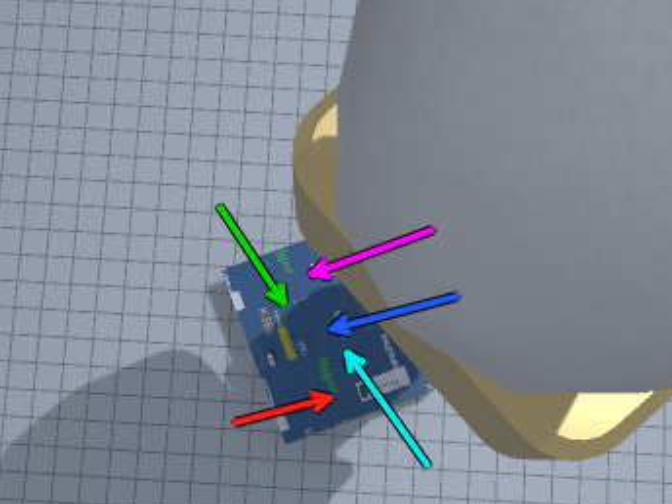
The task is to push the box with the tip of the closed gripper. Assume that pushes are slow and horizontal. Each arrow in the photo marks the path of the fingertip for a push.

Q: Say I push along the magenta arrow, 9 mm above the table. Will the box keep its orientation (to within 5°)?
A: No.

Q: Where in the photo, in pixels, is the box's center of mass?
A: (329, 330)

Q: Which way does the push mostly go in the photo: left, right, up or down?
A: left
